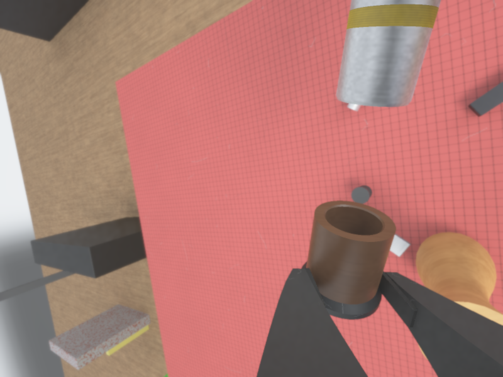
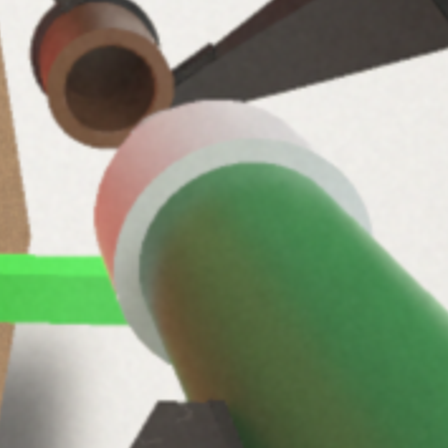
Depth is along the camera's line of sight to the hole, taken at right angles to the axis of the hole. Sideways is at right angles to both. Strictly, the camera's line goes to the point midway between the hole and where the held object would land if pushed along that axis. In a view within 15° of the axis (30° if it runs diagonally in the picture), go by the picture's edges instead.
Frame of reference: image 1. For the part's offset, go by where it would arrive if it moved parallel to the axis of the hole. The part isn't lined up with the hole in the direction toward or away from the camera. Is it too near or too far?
Too near
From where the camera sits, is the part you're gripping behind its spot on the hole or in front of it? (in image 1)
In front
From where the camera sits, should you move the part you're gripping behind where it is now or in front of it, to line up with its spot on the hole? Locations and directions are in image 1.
Behind
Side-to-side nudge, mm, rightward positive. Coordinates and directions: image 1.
1.5 mm
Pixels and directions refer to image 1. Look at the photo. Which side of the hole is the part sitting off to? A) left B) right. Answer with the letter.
A
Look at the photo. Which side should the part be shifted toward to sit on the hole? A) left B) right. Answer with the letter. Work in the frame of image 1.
B
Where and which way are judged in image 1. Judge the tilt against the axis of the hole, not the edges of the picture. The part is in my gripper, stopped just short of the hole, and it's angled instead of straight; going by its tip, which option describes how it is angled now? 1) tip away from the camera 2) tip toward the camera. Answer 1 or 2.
1
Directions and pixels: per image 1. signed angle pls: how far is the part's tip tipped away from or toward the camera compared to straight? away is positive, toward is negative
+3°
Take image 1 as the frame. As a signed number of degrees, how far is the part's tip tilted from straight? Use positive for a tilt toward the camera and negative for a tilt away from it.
-3°
